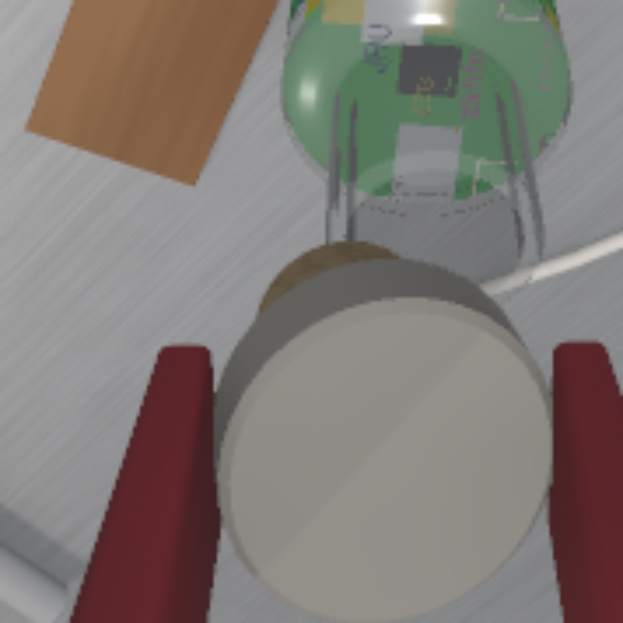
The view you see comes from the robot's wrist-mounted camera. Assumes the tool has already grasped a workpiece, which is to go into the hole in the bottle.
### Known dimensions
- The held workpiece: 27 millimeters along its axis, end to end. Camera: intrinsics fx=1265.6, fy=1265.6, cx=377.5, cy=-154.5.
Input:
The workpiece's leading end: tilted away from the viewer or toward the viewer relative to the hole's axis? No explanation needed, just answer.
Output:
Away
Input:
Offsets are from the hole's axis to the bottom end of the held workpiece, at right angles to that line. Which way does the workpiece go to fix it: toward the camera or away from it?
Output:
Away from the camera, 8.3 mm.
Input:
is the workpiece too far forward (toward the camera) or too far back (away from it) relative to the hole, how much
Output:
too far forward, 8.3 mm
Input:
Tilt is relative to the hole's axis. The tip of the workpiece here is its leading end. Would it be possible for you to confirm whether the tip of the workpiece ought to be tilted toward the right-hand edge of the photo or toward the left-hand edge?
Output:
It ought to be tilted toward the right-hand edge.
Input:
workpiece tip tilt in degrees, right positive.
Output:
-12
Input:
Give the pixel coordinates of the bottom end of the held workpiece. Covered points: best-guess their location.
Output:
(342, 325)
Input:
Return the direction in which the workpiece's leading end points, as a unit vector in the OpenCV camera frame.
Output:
[-0.20, -0.13, 0.97]
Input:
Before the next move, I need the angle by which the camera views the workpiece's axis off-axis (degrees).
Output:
30°
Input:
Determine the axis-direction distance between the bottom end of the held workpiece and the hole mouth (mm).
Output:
22.6 mm
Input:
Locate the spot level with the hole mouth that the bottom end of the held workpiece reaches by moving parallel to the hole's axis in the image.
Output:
(347, 192)
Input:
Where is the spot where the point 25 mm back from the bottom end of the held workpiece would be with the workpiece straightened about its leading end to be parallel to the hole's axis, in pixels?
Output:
(335, 526)
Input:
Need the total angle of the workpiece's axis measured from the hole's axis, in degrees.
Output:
20°
